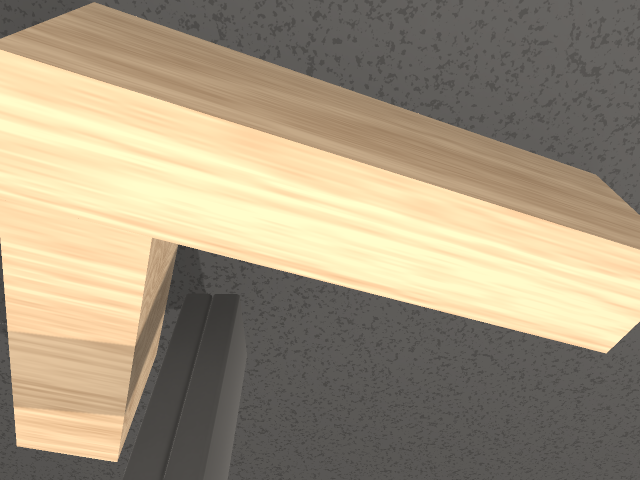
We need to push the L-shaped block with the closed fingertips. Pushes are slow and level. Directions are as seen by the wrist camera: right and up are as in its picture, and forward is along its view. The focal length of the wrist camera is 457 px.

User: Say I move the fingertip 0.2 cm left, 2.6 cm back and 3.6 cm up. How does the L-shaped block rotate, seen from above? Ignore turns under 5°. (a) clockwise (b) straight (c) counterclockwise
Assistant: a

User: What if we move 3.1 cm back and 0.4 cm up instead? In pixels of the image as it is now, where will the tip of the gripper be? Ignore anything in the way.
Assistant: [177, 336]

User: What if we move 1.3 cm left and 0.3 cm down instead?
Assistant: [164, 336]

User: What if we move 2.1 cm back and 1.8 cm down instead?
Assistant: [193, 439]
